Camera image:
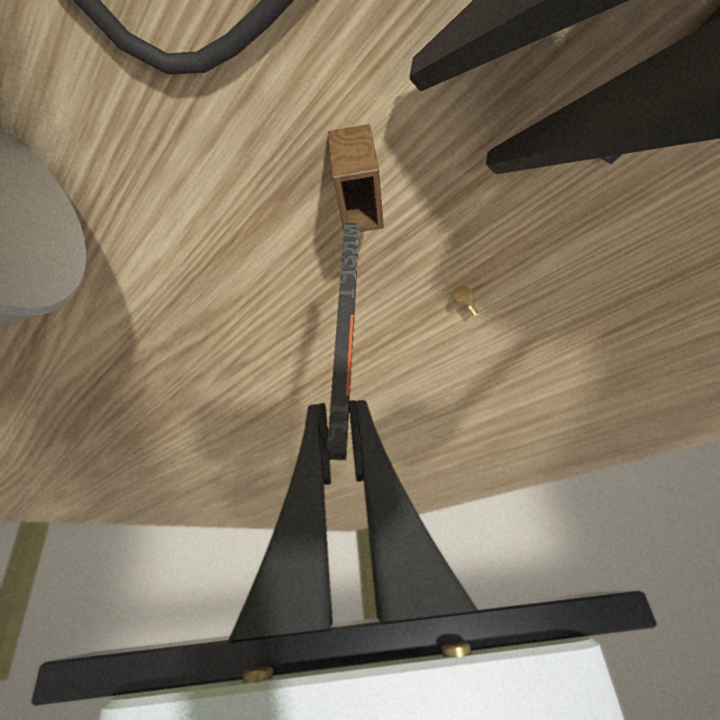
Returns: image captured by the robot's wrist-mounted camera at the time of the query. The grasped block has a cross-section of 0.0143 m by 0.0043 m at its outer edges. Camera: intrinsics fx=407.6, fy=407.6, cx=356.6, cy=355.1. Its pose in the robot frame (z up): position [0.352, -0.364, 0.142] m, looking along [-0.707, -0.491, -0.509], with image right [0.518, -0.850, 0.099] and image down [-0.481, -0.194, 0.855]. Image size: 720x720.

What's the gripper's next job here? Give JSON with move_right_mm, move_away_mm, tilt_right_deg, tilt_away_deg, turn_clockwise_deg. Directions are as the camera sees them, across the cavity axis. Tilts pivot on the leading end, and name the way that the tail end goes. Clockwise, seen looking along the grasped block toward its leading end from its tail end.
{"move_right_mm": 4.5, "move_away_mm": 1.4, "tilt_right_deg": 9, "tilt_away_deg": -3, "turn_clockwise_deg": -8}
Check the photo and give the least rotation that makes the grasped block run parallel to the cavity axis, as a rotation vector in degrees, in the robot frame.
[5, 7, 0]
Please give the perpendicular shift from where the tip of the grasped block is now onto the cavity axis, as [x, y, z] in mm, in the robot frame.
[1.7, -4.4, 0.0]
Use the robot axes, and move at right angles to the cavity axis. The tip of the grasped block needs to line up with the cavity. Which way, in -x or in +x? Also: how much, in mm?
+x, 1.7 mm
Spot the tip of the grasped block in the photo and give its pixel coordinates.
(351,239)
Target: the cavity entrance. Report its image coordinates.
(360,205)
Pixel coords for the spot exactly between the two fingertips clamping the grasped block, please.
(337,406)
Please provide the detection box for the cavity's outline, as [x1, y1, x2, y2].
[340, 175, 378, 230]
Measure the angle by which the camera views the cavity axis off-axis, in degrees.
39.4°
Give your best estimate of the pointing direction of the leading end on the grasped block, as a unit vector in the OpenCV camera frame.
[0.04, -0.89, 0.46]
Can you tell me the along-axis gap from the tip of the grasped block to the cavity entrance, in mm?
17.0 mm
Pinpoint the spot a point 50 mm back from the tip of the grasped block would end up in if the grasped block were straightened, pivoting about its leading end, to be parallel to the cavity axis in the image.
(369,376)
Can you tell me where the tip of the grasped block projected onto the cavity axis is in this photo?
(365,240)
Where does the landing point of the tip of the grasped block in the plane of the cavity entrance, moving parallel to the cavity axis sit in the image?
(347,203)
